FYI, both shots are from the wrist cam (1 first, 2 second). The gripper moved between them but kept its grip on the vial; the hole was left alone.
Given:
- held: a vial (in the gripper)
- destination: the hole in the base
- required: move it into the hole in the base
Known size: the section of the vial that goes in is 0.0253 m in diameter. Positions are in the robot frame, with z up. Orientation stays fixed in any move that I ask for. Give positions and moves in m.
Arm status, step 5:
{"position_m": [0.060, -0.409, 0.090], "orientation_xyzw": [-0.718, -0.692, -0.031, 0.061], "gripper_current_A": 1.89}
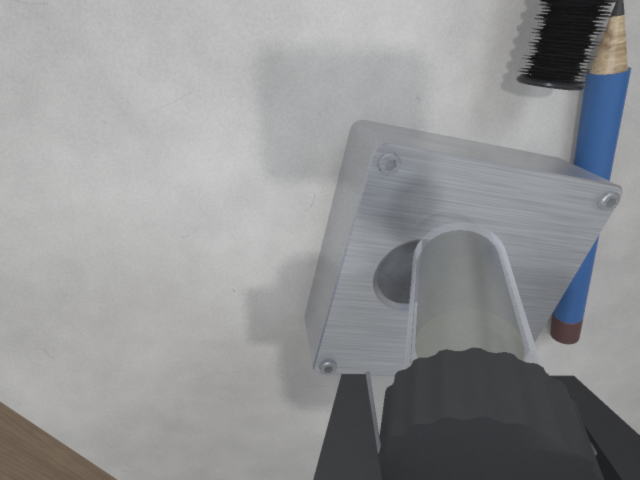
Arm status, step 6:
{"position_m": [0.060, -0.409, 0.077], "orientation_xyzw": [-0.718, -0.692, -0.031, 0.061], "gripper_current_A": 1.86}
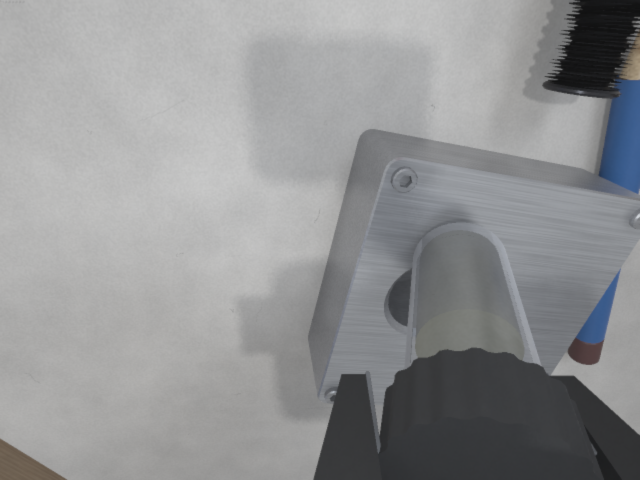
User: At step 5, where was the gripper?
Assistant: [0.060, -0.409, 0.090]
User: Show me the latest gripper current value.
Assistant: 1.86 A
